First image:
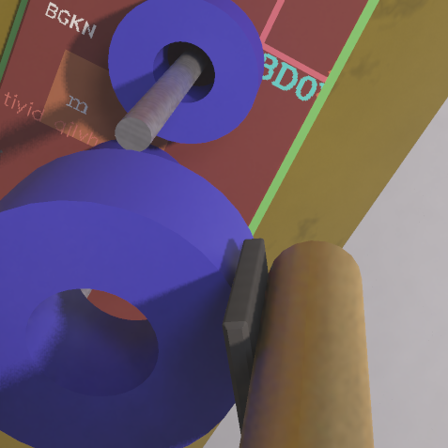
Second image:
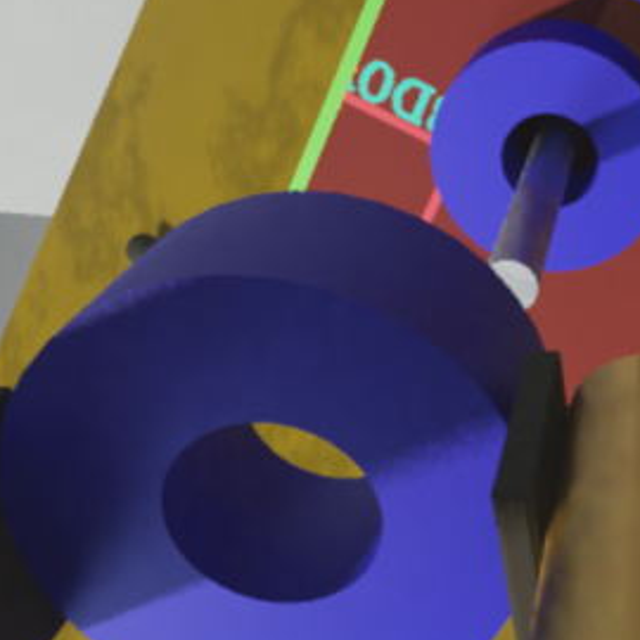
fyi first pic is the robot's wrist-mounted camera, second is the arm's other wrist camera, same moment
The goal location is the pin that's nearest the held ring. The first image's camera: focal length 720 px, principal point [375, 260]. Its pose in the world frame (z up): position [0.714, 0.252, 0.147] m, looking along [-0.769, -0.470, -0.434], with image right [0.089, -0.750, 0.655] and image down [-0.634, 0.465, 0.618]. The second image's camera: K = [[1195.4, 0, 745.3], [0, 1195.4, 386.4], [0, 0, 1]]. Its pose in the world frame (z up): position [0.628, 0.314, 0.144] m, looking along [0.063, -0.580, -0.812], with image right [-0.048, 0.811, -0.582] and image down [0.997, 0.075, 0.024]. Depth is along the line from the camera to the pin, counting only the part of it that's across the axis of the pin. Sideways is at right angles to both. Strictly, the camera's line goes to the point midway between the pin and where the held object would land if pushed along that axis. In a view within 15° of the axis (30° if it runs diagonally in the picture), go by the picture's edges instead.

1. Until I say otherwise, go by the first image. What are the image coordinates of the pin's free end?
[133, 135]
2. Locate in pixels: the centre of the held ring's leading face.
[130, 274]
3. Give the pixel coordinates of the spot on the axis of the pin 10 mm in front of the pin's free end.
[118, 153]
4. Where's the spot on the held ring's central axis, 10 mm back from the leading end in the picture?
[109, 313]
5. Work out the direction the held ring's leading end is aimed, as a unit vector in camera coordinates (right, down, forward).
[-0.05, -0.46, 0.89]
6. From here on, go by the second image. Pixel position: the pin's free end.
[509, 287]
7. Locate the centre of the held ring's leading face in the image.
[336, 400]
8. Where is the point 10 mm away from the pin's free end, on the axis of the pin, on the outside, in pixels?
[497, 323]
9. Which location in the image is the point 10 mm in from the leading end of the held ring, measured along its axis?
[301, 465]
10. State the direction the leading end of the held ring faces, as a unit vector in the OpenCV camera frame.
[-0.05, -0.46, 0.89]
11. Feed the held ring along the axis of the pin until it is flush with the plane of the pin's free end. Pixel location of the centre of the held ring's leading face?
[427, 230]
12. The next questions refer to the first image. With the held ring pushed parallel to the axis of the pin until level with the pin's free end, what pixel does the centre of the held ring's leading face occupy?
[184, 170]
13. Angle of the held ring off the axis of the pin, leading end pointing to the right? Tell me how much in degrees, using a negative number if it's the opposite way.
0
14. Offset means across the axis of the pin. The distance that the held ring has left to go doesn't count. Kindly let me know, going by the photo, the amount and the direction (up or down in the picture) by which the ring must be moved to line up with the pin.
Up, 6.8 mm
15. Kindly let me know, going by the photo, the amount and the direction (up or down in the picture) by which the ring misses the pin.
Down, 6.8 mm
